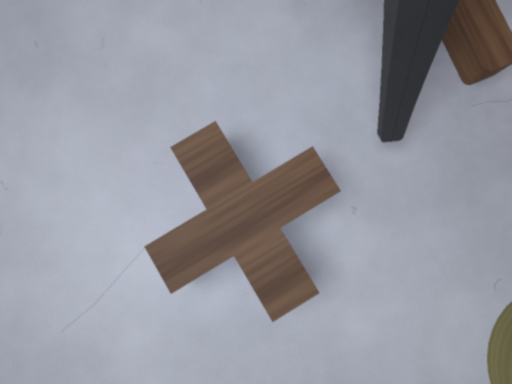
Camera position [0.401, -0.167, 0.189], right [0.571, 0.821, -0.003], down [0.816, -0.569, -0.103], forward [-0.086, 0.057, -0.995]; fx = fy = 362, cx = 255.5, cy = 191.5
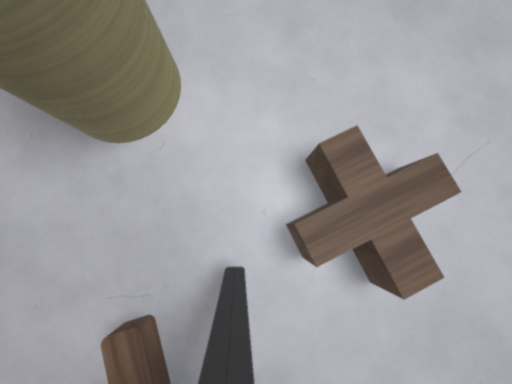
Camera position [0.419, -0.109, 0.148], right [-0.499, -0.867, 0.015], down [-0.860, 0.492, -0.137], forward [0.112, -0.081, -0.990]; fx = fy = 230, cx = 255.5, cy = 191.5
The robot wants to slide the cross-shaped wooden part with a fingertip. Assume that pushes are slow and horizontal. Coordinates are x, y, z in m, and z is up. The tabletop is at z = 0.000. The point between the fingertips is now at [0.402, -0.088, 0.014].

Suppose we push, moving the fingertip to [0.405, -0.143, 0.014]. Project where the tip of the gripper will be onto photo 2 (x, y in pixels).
[315, 216]

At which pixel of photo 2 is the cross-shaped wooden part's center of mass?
[364, 209]

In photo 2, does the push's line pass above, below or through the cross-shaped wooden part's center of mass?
Above it

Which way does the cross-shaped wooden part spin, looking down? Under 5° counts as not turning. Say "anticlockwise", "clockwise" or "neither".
clockwise

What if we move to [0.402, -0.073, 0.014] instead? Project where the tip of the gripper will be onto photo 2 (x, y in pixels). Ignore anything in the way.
[211, 283]
